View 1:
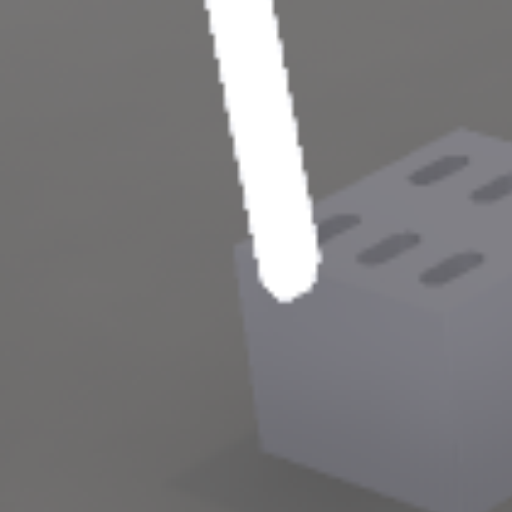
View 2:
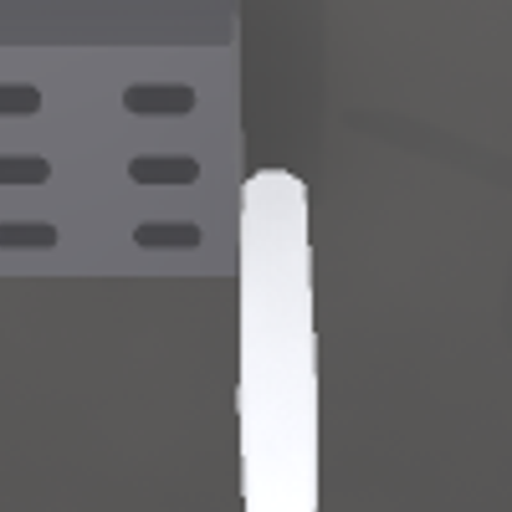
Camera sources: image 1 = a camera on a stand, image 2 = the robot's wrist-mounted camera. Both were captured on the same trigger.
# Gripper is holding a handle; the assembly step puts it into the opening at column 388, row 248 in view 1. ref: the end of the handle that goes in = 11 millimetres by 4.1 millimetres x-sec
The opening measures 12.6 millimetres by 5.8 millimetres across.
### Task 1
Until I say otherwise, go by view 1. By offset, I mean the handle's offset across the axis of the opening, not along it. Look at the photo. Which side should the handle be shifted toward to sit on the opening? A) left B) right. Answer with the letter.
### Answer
B

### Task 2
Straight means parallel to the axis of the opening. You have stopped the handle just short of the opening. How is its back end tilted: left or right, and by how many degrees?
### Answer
Left, 3°

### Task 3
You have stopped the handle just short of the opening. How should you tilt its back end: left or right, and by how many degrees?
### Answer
Right, 3°

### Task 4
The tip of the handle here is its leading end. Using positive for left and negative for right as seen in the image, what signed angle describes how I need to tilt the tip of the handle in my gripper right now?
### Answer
3°

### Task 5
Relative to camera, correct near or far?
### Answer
Far

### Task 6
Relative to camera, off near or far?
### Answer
Near
